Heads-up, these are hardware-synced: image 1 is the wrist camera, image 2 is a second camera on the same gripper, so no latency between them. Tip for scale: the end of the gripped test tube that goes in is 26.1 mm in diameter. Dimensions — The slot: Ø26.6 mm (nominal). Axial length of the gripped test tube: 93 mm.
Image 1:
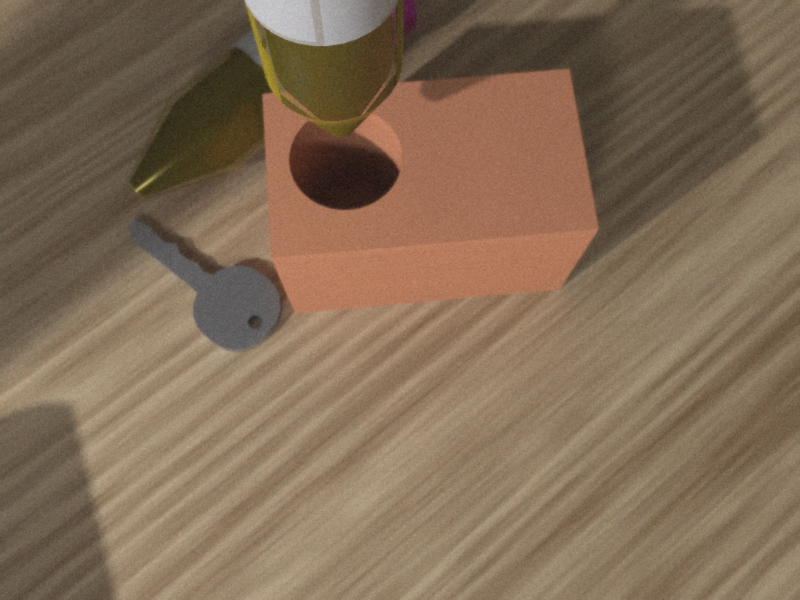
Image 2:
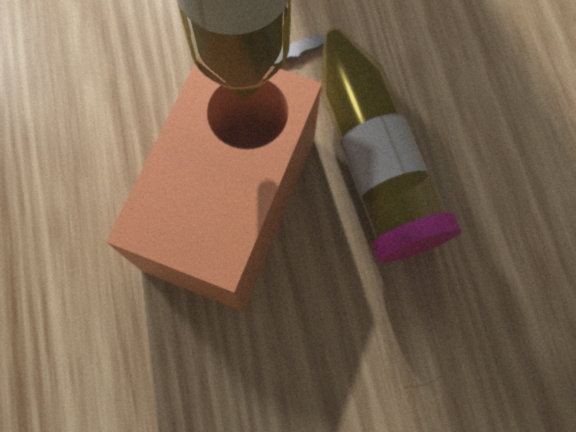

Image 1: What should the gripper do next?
It's lined up and straight, so push it straight in.
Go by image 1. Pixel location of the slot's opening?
(345, 157)
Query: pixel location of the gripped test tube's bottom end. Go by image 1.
(341, 123)
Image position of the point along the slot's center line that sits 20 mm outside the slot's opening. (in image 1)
(340, 113)
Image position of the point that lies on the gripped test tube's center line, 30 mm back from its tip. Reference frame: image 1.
(330, 37)
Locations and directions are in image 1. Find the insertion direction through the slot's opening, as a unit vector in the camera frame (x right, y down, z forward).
[-0.01, 0.29, 0.96]
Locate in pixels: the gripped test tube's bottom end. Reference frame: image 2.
(244, 87)
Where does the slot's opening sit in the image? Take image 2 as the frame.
(247, 111)
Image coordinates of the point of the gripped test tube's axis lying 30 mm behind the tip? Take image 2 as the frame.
(238, 27)
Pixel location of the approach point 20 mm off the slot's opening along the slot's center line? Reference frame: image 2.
(243, 80)
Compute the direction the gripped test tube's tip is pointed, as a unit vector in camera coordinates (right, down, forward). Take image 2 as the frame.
[-0.02, 0.28, 0.96]
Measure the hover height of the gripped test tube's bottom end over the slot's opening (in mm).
15.7 mm
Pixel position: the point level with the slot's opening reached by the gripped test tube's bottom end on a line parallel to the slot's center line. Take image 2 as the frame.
(247, 111)
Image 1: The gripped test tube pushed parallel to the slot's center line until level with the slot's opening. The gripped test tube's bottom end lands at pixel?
(345, 157)
